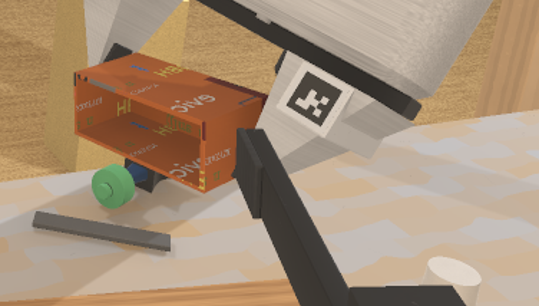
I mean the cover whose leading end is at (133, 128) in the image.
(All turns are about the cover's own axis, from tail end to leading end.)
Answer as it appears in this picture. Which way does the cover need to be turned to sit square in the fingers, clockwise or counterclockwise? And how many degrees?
14.6 deg clockwise
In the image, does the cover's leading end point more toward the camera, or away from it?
Toward
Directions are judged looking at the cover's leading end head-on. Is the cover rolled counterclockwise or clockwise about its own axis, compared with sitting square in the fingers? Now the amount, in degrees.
14.6 deg counterclockwise
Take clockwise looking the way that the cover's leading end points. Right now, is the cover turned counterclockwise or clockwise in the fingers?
Clockwise
